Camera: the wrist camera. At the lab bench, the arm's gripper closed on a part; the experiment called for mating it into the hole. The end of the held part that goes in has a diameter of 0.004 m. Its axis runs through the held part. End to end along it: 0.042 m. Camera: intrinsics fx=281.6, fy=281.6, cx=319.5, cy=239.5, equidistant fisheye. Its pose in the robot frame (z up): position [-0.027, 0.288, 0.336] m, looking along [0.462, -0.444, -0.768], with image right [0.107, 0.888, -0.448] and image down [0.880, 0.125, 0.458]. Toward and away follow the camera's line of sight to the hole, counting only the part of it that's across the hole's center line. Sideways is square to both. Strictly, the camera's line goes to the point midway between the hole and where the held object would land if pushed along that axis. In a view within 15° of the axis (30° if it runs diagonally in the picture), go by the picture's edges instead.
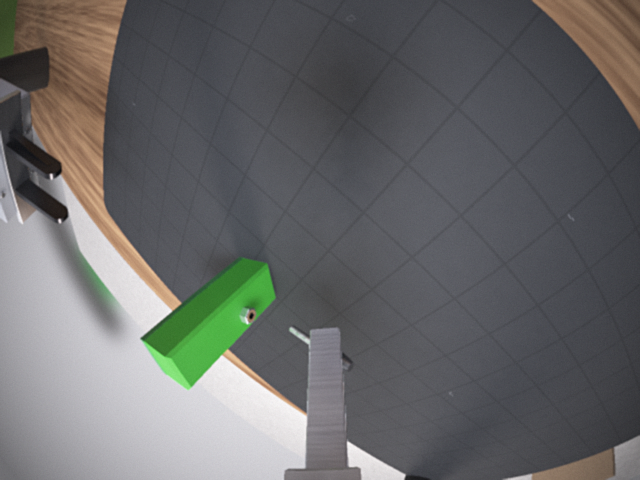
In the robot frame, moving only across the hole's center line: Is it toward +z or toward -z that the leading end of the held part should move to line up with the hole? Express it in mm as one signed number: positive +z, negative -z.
+1
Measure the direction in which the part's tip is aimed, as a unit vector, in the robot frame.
[0.00, -0.95, -0.30]
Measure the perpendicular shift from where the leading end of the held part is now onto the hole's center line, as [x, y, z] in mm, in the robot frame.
[-0.1, 0.0, 1.2]
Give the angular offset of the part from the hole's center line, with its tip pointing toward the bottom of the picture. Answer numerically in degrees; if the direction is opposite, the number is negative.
-13.9
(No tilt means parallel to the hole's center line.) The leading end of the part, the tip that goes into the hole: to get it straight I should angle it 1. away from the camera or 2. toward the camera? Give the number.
2
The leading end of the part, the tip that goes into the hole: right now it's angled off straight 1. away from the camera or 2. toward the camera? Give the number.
1
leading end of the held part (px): (291, 327)
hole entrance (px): (251, 316)
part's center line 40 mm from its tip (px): (347, 365)
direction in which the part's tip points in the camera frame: [-0.71, -0.26, 0.66]
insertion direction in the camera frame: [-0.89, -0.12, 0.44]
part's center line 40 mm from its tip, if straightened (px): (360, 348)
